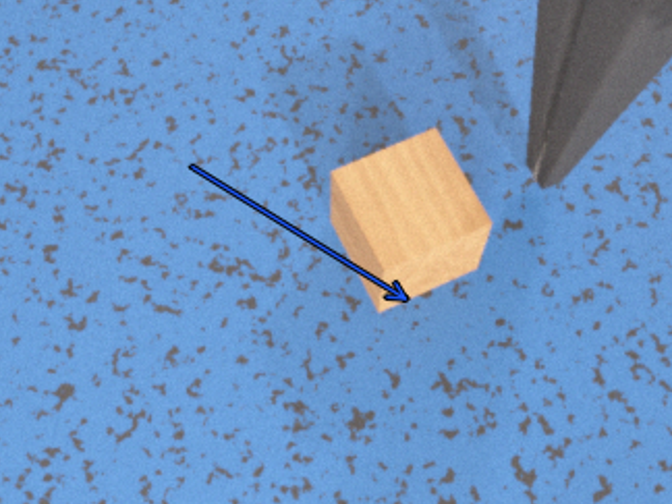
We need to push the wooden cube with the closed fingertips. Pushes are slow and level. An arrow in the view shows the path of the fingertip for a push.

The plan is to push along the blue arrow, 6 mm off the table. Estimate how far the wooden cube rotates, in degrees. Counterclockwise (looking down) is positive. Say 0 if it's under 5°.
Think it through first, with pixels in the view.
The push goes from (191, 166) to (405, 298).
In the view, it goes mostly right.
The center of mass is at (406, 221). Projected to the push's height, it's at (404, 235).
The push's line passes below the center of mass.
Pushing right, below the center of mass, turns it counterclockwise.
Answer: 21
